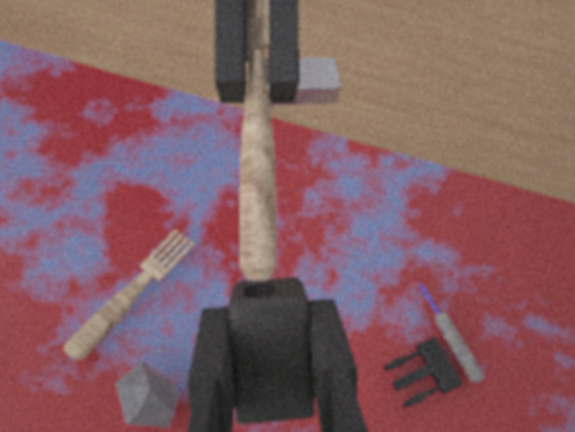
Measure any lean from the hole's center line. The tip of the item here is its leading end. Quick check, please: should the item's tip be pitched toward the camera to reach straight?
No

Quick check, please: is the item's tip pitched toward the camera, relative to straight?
Yes

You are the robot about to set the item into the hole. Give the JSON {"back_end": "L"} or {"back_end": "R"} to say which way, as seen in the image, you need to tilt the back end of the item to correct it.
{"back_end": "L"}

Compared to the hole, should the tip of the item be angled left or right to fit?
Right.

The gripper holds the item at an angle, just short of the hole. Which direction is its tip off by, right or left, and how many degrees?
Left, 3 degrees
